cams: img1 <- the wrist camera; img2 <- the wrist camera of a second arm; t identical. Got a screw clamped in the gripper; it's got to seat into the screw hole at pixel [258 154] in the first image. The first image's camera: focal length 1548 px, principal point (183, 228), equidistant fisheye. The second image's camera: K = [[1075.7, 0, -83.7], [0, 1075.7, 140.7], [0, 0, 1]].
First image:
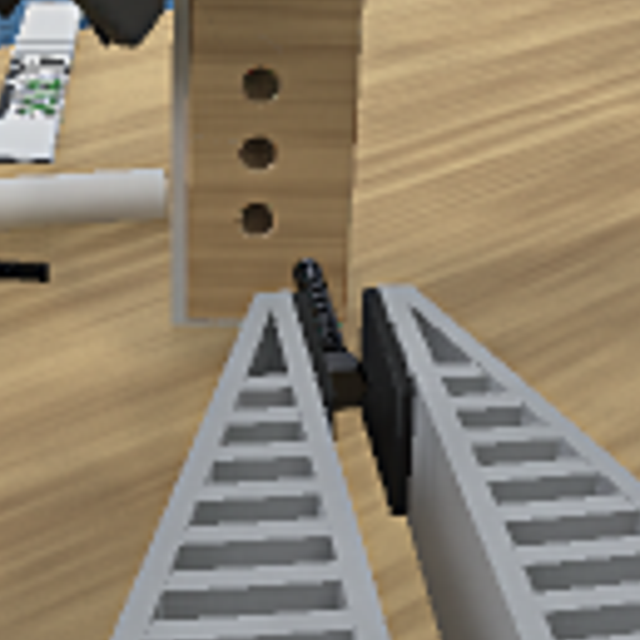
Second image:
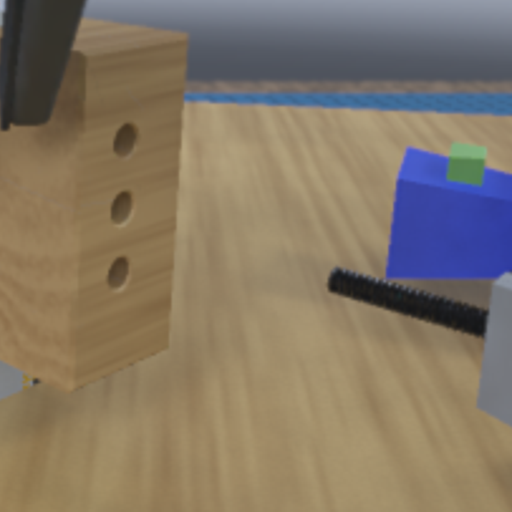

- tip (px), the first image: (306, 271)
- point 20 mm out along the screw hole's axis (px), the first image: (265, 210)
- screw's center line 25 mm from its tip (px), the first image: (335, 368)
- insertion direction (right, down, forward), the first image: [0.00, -0.43, 0.90]
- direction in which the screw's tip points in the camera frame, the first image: [-0.06, -0.43, 0.90]
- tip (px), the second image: (333, 279)
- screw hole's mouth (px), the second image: (123, 208)
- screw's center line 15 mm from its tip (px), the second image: (445, 312)
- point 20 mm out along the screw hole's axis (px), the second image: (231, 242)
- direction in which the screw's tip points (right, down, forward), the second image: [-0.68, -0.19, 0.71]
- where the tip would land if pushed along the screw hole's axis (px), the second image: (142, 218)
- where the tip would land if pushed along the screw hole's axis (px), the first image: (291, 172)
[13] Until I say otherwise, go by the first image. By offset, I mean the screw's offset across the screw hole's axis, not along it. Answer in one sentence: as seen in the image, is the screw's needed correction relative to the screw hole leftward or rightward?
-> Its needed correction is leftward.
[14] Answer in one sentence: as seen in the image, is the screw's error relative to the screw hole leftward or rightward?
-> Its error is rightward.
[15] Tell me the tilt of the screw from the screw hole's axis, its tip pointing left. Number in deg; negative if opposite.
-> 3
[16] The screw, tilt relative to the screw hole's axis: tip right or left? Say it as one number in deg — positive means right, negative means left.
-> -3
